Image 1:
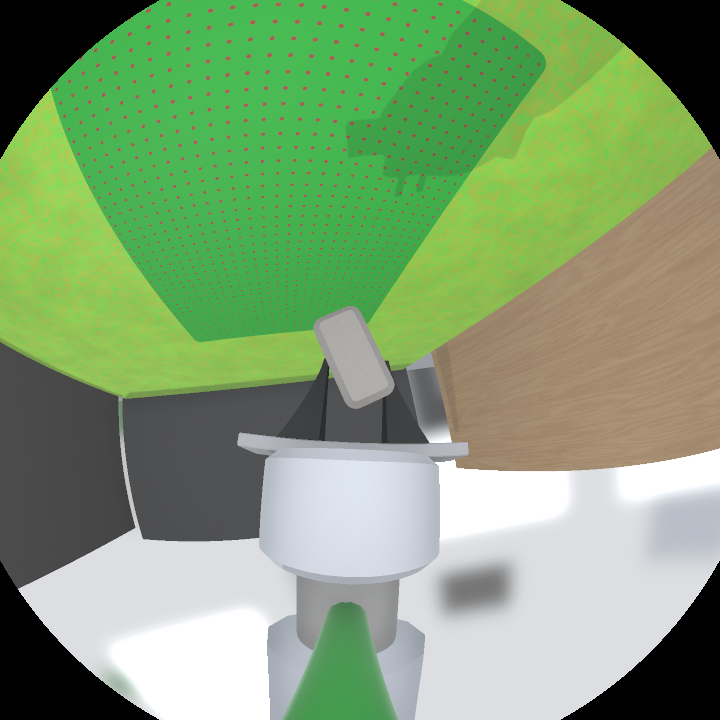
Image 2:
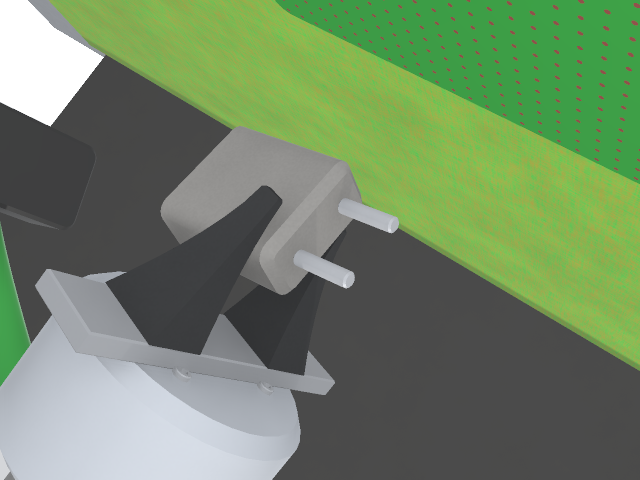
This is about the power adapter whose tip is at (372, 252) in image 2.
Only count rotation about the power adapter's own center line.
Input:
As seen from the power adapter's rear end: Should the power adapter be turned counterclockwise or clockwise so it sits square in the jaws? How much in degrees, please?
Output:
27° clockwise
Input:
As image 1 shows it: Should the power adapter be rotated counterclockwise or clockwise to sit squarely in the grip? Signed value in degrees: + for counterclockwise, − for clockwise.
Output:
-27
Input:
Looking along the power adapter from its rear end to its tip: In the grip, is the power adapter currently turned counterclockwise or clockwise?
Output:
counterclockwise
